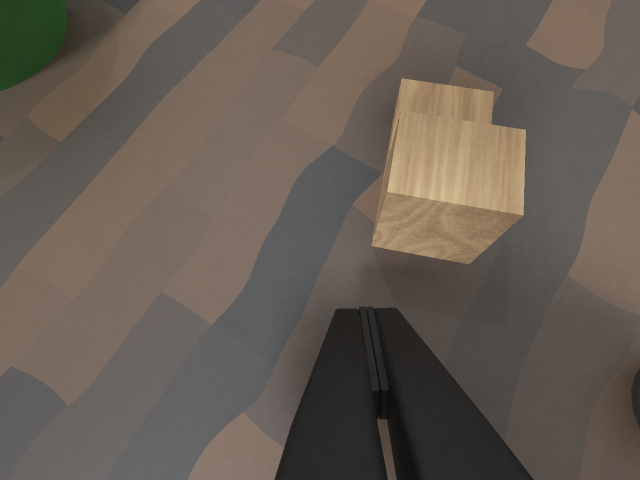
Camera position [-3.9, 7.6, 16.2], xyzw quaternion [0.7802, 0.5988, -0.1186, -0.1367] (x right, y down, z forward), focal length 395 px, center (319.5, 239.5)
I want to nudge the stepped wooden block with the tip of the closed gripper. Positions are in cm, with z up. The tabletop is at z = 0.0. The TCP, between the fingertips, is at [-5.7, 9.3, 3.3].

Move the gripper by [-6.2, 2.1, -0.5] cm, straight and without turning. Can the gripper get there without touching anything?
No

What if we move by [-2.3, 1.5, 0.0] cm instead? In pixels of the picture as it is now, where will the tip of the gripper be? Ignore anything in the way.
[388, 242]

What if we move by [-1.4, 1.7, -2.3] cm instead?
[391, 283]
